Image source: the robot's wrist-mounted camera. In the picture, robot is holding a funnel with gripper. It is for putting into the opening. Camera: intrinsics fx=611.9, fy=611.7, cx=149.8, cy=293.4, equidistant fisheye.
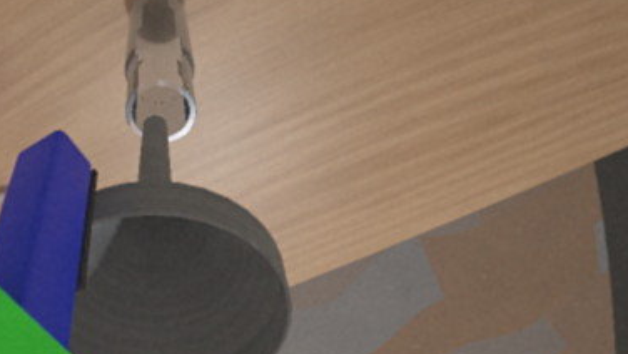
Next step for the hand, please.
Move the funnel 3.9 mm toward the camera. Then guide it straight in.
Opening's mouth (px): [160, 112]
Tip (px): [154, 126]
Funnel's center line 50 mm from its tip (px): [154, 220]
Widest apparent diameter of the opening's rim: 59 px
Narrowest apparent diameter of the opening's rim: 52 px
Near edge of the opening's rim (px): [160, 85]
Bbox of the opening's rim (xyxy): [131, 86, 190, 137]
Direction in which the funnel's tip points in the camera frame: [0.01, -0.69, 0.73]
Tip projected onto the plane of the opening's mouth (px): [154, 123]
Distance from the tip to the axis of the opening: 4.3 mm
